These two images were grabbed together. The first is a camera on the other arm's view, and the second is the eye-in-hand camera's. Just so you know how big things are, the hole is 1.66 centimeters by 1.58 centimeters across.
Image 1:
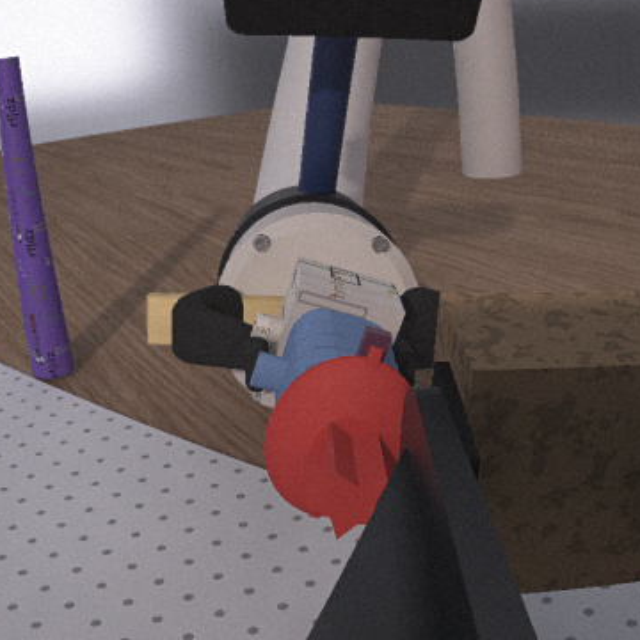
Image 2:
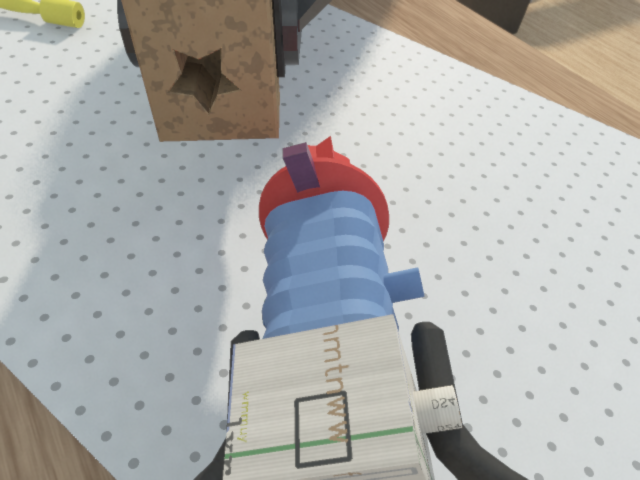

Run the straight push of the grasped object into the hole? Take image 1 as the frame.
Not yet. Swing the grasped object's back end 4 deg nearer to the camera, pivoting on its leading end. Twist it 16 deg clockwise, as seen from its back end. Shift the grasped object 3.2 cm to the right and 1.1 cm nearer to the camera. Then push it straight in.
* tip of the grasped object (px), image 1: (350, 506)
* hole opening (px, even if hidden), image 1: (532, 411)
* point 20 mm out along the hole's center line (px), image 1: (502, 352)
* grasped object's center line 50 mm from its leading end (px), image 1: (334, 379)
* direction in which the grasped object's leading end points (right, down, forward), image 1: [0.04, 0.21, -0.98]
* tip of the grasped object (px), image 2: (320, 157)
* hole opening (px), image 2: (202, 80)
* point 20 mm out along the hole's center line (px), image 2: (190, 125)
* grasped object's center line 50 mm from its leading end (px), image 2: (332, 324)
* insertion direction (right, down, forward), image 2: [-0.04, -0.70, 0.72]
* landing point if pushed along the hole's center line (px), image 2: (319, 150)
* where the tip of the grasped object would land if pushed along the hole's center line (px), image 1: (351, 518)

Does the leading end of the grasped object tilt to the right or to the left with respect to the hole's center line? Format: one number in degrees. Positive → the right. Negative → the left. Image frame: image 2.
-1
